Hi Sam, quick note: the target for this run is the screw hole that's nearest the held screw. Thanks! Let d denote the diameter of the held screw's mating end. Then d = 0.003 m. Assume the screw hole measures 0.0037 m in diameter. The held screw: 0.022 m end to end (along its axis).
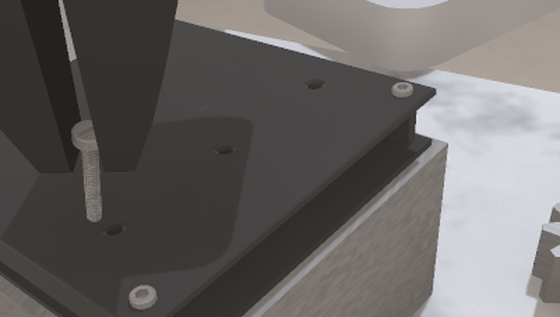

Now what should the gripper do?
Tilt the held screw's tail end 9.6° left and 13.0° away from the camera, pivoting on its leading end. Shift the held screw 2.8 mm right and 1.7 mm towards the camera. Then guide it straight in.

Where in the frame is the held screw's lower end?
[94, 216]

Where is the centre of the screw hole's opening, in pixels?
[113, 227]

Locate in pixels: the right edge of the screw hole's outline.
[122, 224]

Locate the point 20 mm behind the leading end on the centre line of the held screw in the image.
[89, 137]

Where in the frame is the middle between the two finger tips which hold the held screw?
[94, 155]

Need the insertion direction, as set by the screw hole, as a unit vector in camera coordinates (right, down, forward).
[0.13, 0.73, 0.67]

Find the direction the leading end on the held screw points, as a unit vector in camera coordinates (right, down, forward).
[-0.10, 0.62, 0.78]

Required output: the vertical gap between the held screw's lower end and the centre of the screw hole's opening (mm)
2.5 mm

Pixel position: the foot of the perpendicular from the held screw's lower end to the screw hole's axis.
[110, 217]

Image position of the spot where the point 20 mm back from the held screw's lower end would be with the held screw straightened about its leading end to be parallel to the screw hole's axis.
[65, 126]

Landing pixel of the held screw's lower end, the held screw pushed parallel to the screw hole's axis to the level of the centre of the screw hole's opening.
[97, 226]
